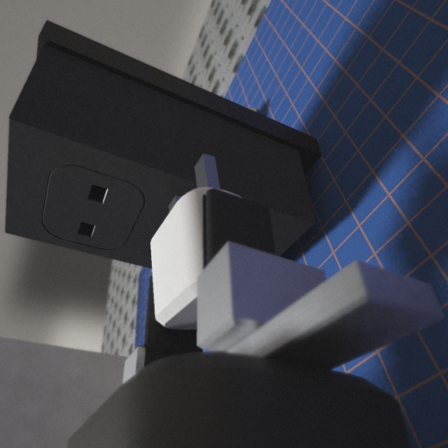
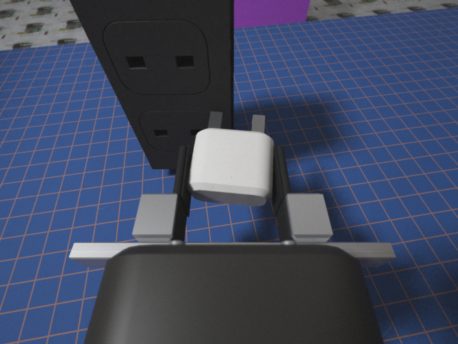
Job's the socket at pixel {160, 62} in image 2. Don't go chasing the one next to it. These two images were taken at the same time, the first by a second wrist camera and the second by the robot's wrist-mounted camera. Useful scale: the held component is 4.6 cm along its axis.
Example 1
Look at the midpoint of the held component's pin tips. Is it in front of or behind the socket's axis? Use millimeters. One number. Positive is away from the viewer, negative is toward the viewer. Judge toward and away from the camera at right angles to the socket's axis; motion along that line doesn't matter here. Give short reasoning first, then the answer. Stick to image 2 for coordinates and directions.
Image 2: leading end at x=237, y=115, socket at x=160, y=62
Image 1: leading end at x=189, y=181, socket at x=91, y=213
Let g be the gap along the axis, d the offset away from image 2's camera, and s the offset to the right in image 2
s ≈ 39.2 mm
In image 2 it looks 8.9 mm out along the axis: 0.56 g + 0.79 d - 0.24 s = 8.9
In image 1 it looks 28.5 mm across the axis (right is positive): 0.97 d + 0.25 s = 28.5
Solving: g = 5.5 mm, d = 19.3 mm
So: 19.3
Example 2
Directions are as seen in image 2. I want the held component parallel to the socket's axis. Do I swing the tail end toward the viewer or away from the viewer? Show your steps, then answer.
If it were straight, the held component would be seen about 42° from end-on
It's seen about 52° from end-on
Its tail end leans 52 - 42 = 10° away from the viewer, so its leading end points toward the viewer
So: toward
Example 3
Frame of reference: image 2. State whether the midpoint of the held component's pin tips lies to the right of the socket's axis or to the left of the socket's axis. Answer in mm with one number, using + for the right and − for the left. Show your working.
Leading end at x=237, y=115, socket at x=160, y=62
Gap along the axis ≈ 5.2 mm
Pushed straight in, it lands at x=237, y=108
Its miss has a component of 80.6 px to the right
Scale that way ≈ 2.05 px/mm
Offset = 80.6 / 2.05 = 39.3 mm
So: 39.3
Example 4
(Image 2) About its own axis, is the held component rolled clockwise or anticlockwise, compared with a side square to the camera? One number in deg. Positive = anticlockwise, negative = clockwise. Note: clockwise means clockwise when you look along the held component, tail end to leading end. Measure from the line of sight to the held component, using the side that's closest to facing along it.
3
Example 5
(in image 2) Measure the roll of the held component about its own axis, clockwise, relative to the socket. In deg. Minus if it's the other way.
1
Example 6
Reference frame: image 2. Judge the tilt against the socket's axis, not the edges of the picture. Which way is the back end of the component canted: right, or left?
It's canted left.
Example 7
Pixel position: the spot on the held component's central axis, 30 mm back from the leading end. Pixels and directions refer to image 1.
x=199, y=261
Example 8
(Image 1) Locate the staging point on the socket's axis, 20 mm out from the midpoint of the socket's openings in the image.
x=82, y=254
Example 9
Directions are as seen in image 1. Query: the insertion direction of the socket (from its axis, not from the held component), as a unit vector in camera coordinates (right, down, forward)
[0.00, -0.83, 0.56]
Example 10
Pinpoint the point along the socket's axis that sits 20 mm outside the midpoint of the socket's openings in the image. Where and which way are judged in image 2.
x=152, y=91
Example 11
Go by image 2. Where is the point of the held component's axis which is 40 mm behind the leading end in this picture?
x=229, y=185
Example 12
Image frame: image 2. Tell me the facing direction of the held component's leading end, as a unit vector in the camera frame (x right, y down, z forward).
[0.10, -0.91, 0.41]
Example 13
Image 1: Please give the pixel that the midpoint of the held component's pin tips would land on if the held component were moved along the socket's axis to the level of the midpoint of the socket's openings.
x=189, y=171
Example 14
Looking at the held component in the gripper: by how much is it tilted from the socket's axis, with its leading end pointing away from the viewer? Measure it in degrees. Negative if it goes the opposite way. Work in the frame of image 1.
-8
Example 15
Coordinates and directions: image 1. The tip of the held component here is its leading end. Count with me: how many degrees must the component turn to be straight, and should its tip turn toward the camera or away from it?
8 degrees, away from the camera.
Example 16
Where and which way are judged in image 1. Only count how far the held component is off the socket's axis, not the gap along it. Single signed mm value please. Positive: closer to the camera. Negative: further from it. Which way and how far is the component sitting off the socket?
28.8
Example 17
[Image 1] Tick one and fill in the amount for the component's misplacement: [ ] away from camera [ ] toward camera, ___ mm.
Toward camera, 28.8 mm
